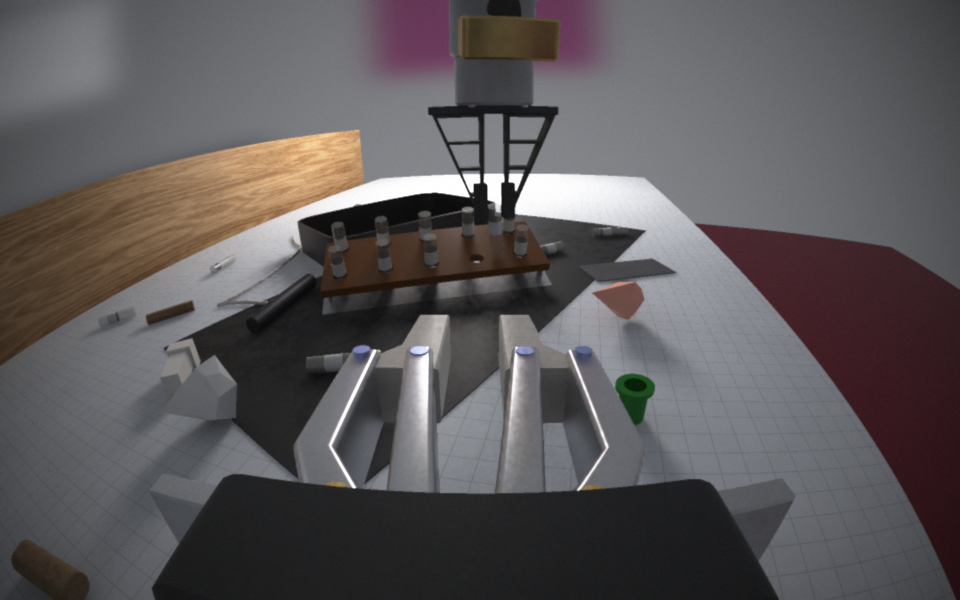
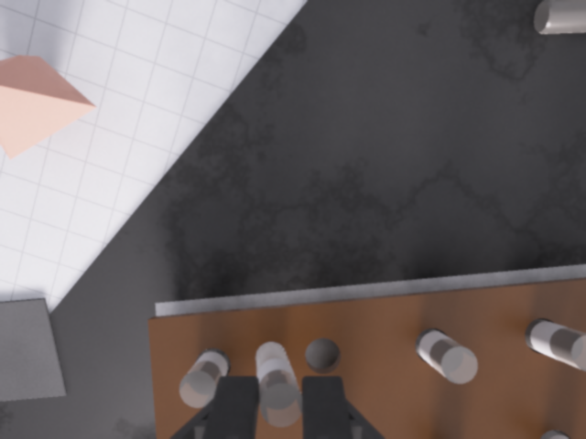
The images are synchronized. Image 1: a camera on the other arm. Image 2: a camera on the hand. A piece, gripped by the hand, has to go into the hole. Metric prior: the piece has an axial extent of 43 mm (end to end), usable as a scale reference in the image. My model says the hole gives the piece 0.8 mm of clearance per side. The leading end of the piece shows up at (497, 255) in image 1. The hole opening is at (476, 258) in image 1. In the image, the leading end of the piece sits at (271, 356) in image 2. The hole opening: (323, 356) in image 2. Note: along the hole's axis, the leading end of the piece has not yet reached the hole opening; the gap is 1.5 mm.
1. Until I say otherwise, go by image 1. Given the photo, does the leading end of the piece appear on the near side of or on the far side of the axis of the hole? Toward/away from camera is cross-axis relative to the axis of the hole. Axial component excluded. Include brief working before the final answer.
Image 1: leading end at (497, 255), hole at (476, 258)
Image 2: leading end at (271, 356), hole at (323, 356)
Let g be the gap along the axis, d the offset away from image 1's camera, and s the offset to the right in image 1
s ≈ 16.1 mm
In image 1 it looks 2.3 mm out along the axis: 0.82 g + 0.57 d - 0.02 s = 2.3
In image 2 it looks -4.0 mm out along the axis: 0.23 g + 0.89 d - 0.4 s = -4.0
Solving: g = 1.6 mm, d = 2.3 mm
So: Far side

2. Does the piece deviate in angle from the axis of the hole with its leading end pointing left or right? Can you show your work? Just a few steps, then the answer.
Leading end at (497, 255)
30 mm back along its center line: (495, 222)
If it were straight, that would be at (499, 222)
The difference has a component of 4.2 px left
At about 1.37 px/mm, that's 4.2 / 1.37 = 3.1 mm
Its back end leans asin(3.1 / 30) = 6° that way, so its leading end points right
So: Right
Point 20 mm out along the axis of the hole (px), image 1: (476, 236)
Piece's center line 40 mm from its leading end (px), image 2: (280, 400)
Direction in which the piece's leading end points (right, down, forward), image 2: [-0.10, 0.04, 0.99]
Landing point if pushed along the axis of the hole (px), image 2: (271, 355)
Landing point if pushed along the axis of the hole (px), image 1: (497, 257)

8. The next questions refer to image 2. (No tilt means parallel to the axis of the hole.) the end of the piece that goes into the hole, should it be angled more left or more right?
right

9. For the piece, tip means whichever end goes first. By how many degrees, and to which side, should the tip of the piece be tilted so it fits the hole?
6° to the right
